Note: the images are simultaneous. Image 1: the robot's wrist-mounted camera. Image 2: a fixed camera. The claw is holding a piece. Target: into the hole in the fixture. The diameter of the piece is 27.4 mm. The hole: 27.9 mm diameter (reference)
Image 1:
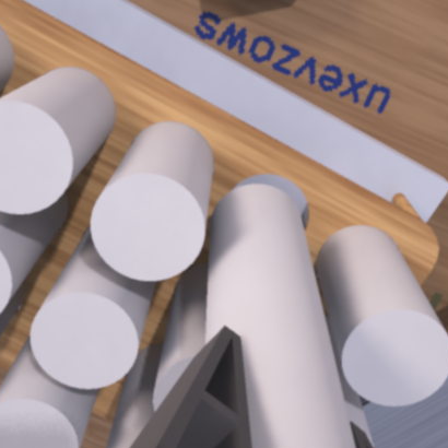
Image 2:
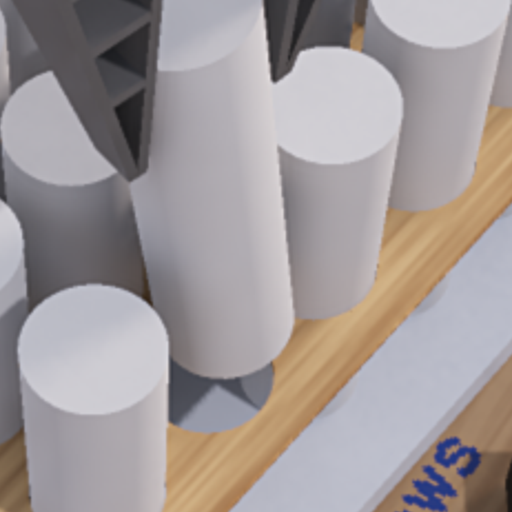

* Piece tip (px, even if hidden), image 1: (255, 224)
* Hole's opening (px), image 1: (266, 215)
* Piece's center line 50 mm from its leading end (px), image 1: (265, 323)
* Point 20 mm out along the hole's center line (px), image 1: (268, 238)
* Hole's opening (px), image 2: (206, 373)
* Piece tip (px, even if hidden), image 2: (225, 322)
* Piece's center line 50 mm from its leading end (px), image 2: (205, 181)
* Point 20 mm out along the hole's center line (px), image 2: (209, 323)
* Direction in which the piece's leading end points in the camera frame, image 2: [0.15, 0.45, 0.88]
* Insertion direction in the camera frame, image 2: [0.05, 0.46, 0.89]
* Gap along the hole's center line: 15 mm
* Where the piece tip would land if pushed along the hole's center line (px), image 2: (223, 360)
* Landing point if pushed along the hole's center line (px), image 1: (254, 206)
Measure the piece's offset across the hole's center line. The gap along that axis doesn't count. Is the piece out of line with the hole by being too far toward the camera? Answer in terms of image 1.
Yes
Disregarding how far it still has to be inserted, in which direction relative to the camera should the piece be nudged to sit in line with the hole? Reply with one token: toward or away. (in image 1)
away
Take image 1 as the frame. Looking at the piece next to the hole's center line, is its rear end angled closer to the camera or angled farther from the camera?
Farther
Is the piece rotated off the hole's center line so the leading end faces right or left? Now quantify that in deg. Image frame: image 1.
Left, 0.5°
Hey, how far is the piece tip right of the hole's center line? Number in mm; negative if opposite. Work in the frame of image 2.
+3
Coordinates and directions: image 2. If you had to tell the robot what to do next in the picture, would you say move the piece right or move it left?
I'd say move it left.
